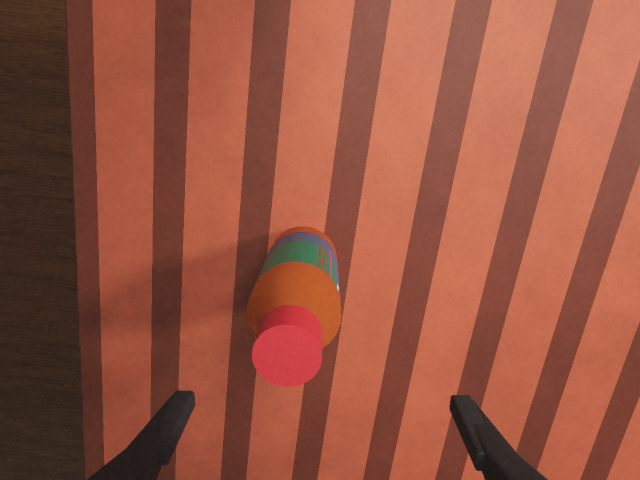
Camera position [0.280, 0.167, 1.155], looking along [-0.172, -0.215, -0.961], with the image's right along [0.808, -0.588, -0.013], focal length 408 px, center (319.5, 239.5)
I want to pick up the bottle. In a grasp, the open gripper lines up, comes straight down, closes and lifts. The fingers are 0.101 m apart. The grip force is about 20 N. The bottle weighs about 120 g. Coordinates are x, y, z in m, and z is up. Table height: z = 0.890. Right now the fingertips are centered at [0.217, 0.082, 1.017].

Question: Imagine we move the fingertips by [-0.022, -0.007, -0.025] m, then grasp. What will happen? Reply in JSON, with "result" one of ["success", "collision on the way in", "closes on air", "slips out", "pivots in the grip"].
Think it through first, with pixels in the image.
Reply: Open fingertips: [186, 396] and [401, 400]
Their height above the table: 0.102 m
Way in: clear.
Between the pads: nothing. They close 0.019 m to the side of it.
Answer: {"result": "closes on air"}

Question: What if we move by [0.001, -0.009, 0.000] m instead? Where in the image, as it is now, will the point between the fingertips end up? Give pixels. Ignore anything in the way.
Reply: [336, 413]

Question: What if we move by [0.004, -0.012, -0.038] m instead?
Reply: [342, 362]
